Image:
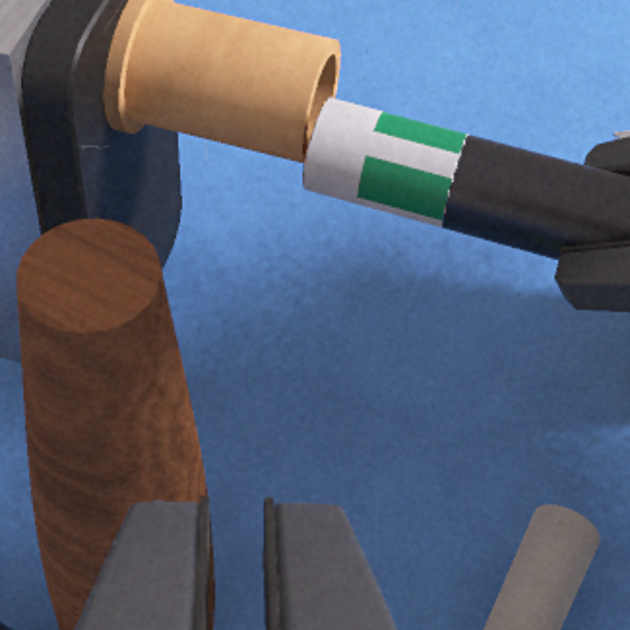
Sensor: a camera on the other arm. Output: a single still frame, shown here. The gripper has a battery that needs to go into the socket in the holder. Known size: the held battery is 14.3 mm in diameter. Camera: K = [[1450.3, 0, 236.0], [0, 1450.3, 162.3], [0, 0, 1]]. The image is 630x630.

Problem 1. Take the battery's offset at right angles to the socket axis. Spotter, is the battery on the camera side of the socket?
Yes

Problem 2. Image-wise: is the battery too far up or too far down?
Too far down

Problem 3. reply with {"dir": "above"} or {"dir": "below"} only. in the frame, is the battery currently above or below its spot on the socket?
{"dir": "below"}
